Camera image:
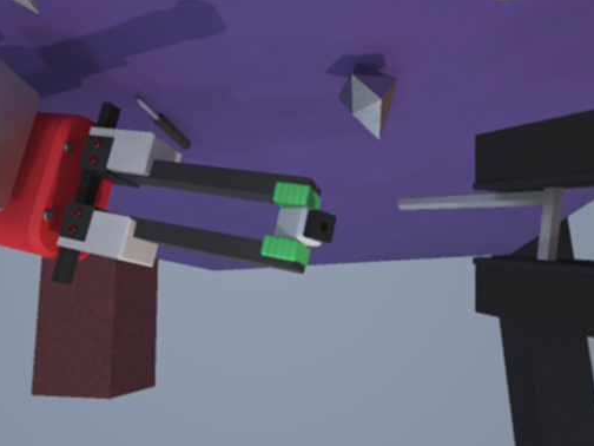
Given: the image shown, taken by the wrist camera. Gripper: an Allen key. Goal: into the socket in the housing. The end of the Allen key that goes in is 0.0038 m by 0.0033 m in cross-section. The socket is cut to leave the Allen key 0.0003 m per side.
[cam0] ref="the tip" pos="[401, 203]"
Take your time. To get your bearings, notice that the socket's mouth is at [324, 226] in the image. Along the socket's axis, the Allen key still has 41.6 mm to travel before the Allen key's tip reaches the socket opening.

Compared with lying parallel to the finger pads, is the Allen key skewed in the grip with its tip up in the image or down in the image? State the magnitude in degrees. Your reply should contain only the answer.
up, 0.1°

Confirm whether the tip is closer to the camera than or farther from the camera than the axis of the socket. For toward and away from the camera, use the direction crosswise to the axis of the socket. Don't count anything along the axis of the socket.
closer

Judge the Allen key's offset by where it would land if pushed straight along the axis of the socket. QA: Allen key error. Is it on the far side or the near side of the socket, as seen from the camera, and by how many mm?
Near side, 7.0 mm

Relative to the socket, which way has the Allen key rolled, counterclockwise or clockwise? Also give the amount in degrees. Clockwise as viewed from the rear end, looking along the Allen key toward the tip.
Can't tell exactly from this view: somewhere between 20.0° clockwise and 17.0° counterclockwise. I'd look again from closer, or from another side.

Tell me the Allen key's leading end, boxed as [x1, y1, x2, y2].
[397, 197, 405, 209]

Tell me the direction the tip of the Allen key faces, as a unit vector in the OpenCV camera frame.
[-0.55, 0.00, 0.84]

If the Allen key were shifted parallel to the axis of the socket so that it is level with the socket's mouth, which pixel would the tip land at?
[310, 207]
